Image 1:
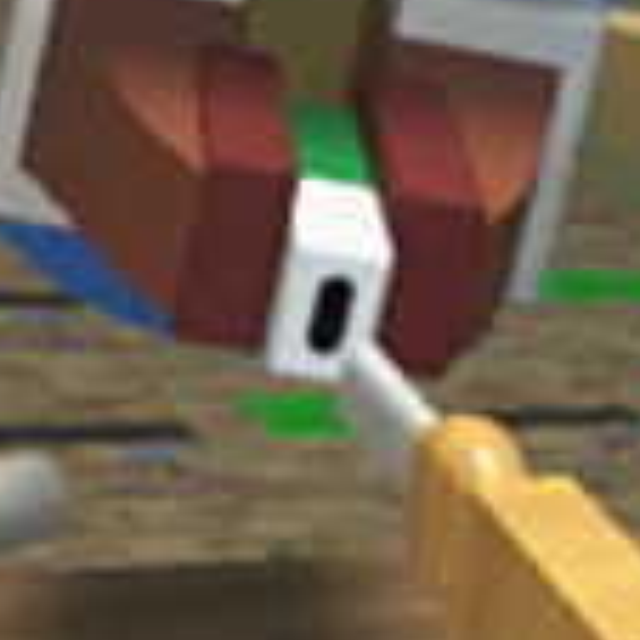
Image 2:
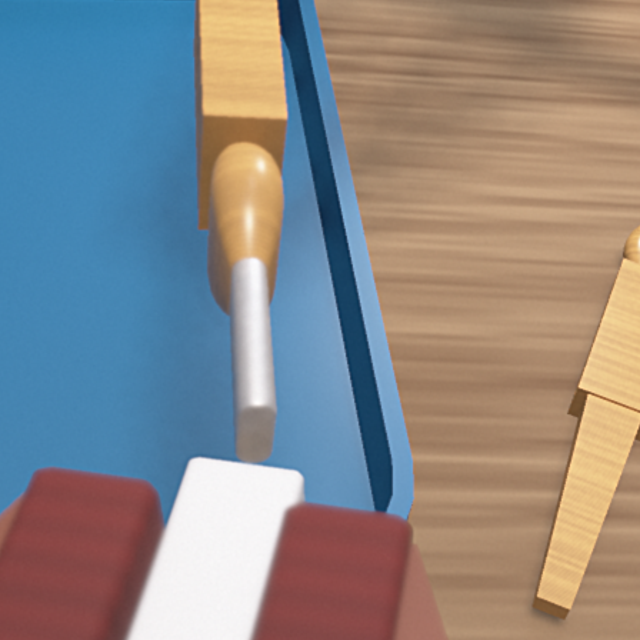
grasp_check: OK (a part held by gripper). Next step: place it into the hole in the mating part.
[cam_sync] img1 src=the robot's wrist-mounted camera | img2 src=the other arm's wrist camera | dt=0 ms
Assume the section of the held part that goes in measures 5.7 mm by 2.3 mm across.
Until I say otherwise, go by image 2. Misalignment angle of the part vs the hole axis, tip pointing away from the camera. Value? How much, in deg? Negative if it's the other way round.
-5
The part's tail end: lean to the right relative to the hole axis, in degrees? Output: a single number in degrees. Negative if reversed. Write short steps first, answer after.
Tip at (255, 434)
50 mm back along its center line: (232, 16)
If it were straight, that would be at (383, 11)
The difference has a component of 144.7 px to the left
At about 11.21 px/mm, that's 144.7 / 11.21 = 12.9 mm
Its tail end leans asin(12.9 / 50) = 15° that way, so its tip points to the right
So: -15
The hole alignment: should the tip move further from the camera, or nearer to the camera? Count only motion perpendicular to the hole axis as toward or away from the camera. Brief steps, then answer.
Image 2: tip at (255, 434), hole at (252, 513)
Image 1: tip at (356, 381), hole at (330, 315)
Let g be the gap along the axis, d the offset away from image 2's camera, and s the offset to the right in image 2
s ≈ -1.1 mm
In image 2 it looks 4.7 mm out along the axis: 0.82 g - 0.57 d - 0.01 s = 4.7
In image 1 it looks 4.6 mm out along the axis: 0.35 g + 0.92 d - 0.16 s = 4.6
Solving: g = 7.2 mm, d = 2.1 mm
So: nearer
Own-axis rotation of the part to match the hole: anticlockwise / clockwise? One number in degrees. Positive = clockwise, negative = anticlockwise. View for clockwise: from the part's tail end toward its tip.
7
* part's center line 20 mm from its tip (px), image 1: (468, 515)
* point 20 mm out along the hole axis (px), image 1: (353, 425)
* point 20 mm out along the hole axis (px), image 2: (320, 276)
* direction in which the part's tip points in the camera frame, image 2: [0.13, 0.69, -0.72]
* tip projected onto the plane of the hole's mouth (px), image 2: (227, 528)
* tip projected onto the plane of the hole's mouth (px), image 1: (348, 343)
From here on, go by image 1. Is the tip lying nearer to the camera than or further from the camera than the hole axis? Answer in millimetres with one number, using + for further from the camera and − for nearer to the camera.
2.3
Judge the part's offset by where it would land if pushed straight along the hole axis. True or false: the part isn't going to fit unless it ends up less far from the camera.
True
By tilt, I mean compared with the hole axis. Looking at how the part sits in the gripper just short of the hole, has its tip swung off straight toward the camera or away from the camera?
Its tip has swung 8° toward the camera.
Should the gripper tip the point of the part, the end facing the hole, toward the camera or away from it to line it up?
Away from it
